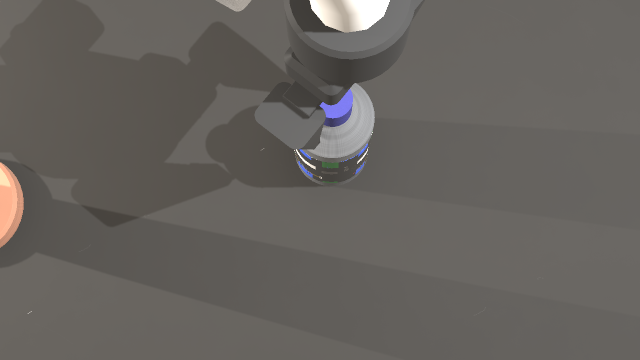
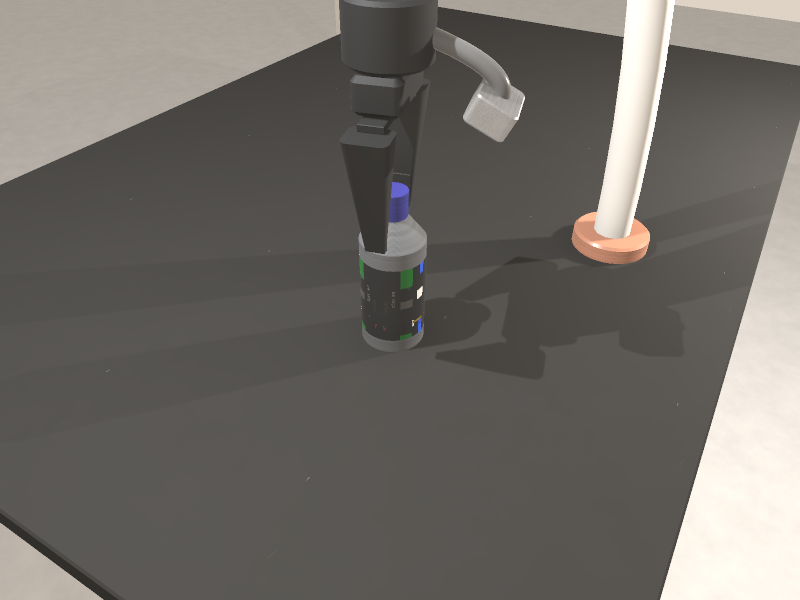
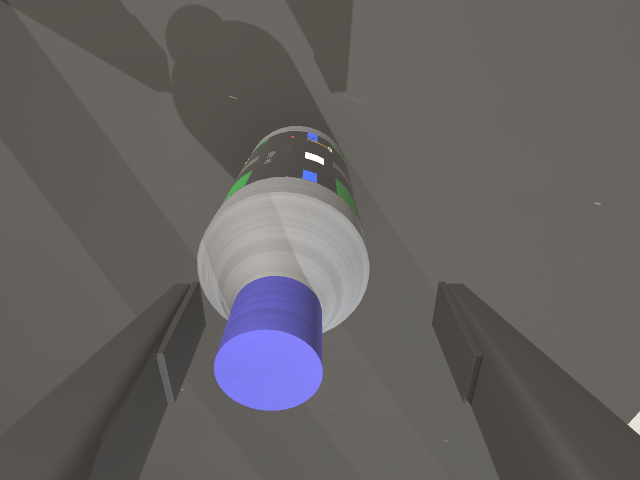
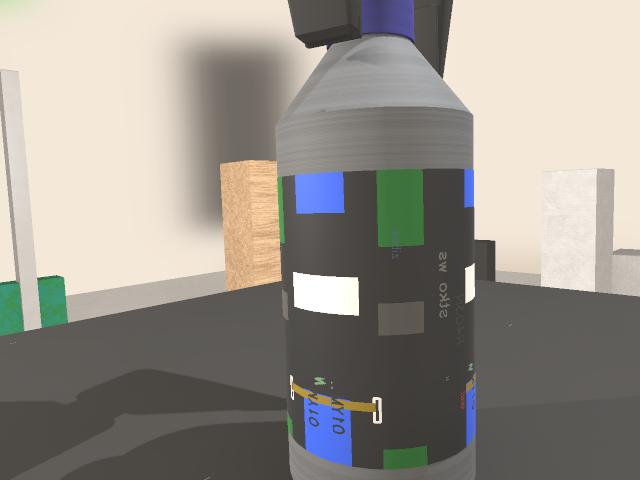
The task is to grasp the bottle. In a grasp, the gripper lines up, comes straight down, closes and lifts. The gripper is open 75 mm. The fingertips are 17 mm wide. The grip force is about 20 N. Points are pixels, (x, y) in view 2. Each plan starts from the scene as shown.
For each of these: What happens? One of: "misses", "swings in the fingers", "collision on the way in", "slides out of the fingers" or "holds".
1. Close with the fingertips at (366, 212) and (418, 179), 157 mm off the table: holds
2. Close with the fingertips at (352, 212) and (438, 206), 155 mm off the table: slides out of the fingers
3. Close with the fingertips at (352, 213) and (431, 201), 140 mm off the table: holds
